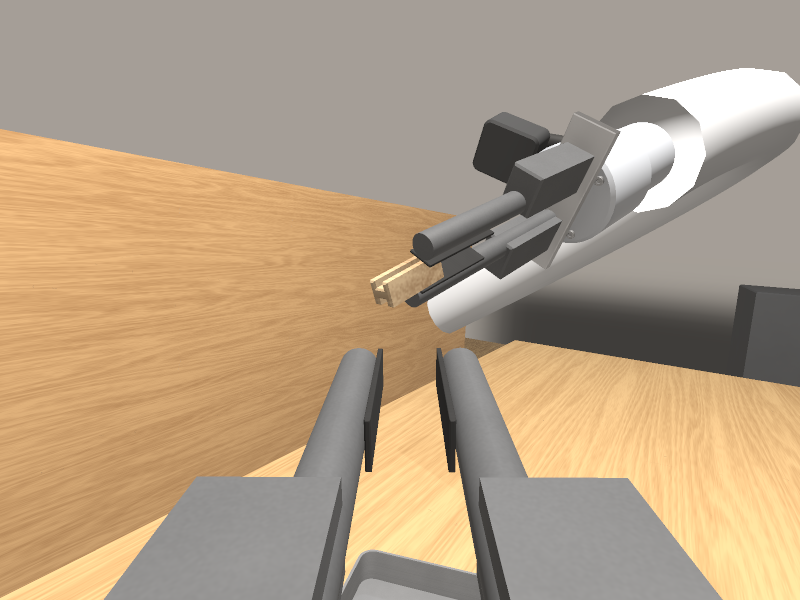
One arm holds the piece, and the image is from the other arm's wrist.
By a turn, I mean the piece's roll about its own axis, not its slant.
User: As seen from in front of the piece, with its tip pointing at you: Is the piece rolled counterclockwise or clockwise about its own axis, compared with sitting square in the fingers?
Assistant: Counterclockwise
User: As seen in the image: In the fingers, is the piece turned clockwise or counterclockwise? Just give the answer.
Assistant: Counterclockwise
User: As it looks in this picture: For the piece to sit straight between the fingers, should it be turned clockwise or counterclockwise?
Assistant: Clockwise
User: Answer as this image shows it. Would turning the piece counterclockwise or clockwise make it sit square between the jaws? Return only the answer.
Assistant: Clockwise
